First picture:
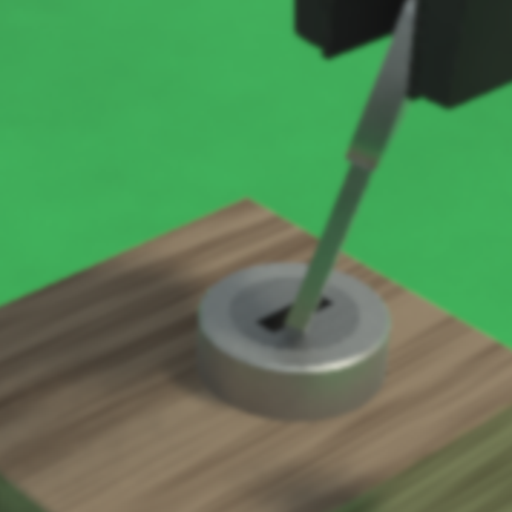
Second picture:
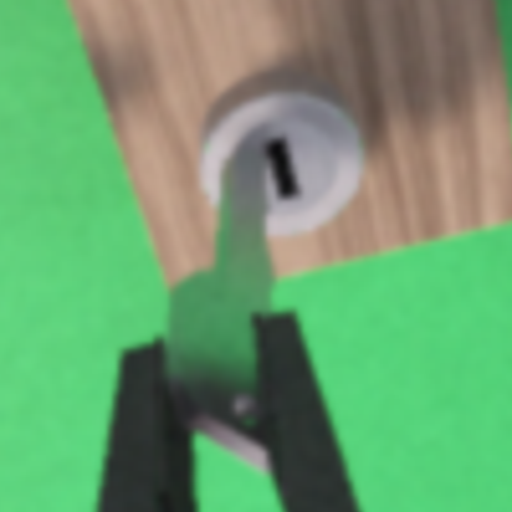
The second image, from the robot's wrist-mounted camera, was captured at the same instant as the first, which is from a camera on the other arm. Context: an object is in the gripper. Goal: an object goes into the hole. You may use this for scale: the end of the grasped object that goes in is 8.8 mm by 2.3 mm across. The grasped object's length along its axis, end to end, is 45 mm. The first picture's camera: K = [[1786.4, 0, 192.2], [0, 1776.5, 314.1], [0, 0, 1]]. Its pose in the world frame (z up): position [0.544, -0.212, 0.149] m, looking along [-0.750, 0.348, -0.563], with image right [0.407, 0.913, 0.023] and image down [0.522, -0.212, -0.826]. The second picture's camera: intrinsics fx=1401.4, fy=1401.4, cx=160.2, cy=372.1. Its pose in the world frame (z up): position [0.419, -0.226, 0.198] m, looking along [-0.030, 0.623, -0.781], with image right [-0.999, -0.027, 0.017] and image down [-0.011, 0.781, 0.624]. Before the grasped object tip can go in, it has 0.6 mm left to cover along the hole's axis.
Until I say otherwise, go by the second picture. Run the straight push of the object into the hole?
No. Tilt the object's back end 8 deg to the right and 14 deg toward the viewer, pivoting on its tip. Twist it 31 deg clockwise, as seen from its back end. Move the object 3.6 mm to the right and 2.7 mm away from the viewer. Then slide it straight in.

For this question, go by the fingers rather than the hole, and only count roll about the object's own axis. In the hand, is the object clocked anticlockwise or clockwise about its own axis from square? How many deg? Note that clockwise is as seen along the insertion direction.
32 deg anticlockwise

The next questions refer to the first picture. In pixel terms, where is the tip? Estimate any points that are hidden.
(295, 331)

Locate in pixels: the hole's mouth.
(294, 312)

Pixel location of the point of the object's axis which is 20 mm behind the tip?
(358, 180)

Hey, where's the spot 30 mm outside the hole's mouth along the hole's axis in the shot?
(310, 74)

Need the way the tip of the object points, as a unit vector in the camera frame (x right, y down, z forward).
[-0.30, 0.80, 0.52]

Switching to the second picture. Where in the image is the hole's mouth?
(282, 169)

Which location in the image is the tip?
(253, 158)

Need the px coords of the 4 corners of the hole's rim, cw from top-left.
(262, 141), (285, 135), (301, 196), (279, 201)

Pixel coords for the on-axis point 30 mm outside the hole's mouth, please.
(304, 300)

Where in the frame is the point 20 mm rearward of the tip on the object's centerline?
(245, 273)

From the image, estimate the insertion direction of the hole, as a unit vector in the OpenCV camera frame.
[-0.02, -0.62, 0.78]

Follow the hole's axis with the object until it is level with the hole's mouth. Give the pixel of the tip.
(252, 155)

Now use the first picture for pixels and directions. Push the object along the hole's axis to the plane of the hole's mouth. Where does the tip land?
(295, 335)

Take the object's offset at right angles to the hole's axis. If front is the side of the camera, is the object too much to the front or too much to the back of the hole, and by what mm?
Too much to the front, 4.5 mm.

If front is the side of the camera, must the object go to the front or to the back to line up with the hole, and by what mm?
To the back, 4.5 mm.

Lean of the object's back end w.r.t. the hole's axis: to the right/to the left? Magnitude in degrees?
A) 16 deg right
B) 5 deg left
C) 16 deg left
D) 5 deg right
A

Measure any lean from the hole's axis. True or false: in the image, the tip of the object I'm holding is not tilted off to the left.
False
